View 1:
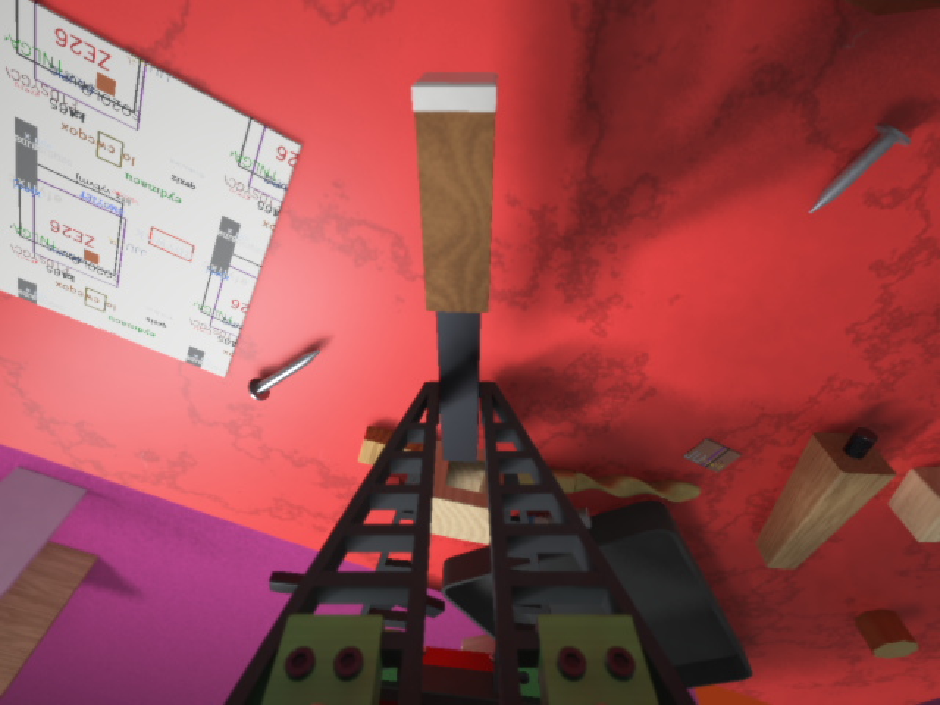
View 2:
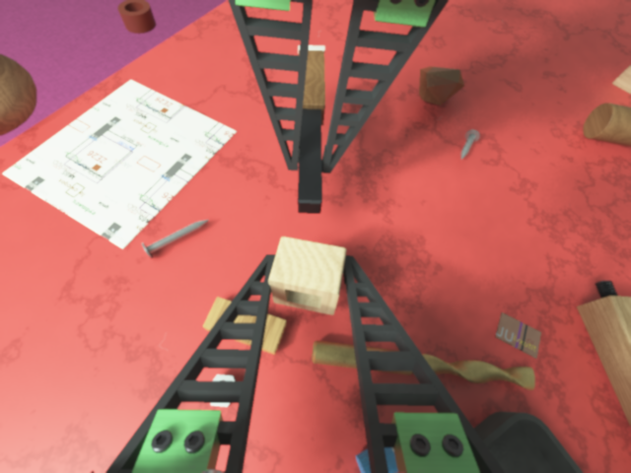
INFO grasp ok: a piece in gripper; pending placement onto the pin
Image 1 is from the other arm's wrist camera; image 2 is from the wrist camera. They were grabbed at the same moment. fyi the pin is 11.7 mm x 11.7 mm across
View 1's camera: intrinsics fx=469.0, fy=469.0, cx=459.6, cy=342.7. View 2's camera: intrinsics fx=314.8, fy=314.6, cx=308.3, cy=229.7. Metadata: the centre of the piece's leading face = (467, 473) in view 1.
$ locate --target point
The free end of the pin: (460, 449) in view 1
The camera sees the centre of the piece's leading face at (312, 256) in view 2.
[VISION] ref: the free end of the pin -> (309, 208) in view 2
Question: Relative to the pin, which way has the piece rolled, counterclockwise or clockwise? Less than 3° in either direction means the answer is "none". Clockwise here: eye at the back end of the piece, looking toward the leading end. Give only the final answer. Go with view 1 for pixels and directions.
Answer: none

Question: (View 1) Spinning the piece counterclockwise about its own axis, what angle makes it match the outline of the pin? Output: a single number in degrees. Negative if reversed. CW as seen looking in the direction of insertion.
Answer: -1

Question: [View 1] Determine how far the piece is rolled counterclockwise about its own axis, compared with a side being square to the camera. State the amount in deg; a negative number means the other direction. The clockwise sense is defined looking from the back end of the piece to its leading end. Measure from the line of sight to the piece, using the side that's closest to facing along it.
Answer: -9

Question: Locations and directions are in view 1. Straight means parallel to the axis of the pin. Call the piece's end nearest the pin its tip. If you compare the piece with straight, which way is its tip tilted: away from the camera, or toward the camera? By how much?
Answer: Away from the camera, 3 degrees

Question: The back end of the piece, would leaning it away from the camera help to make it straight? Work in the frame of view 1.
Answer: Yes

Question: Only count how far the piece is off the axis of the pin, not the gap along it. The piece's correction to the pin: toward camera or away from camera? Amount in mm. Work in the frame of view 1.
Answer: Toward camera, 7.1 mm.

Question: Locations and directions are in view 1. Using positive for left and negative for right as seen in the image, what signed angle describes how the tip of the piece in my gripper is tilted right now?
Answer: -11°

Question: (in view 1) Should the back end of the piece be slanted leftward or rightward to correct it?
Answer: It should be slanted rightward.

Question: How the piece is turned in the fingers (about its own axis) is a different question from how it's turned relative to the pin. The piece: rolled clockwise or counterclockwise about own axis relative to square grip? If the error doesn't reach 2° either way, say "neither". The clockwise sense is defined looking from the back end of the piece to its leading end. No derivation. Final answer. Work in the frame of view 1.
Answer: neither
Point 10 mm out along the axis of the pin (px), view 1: (460, 468)
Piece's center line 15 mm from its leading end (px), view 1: (460, 497)
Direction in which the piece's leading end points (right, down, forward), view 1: [0.19, -0.82, -0.55]
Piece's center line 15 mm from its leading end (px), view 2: (306, 286)
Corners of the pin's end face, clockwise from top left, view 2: (299, 203), (320, 203), (319, 213), (299, 213)
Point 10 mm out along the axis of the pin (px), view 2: (309, 226)
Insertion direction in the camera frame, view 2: [0.01, -0.89, 0.46]
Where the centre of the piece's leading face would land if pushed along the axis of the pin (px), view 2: (313, 216)
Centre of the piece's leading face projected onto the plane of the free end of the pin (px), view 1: (467, 434)

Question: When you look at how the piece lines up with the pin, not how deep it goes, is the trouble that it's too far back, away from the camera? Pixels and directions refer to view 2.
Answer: Yes

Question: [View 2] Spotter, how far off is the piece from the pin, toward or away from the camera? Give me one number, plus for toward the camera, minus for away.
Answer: -7.3 mm
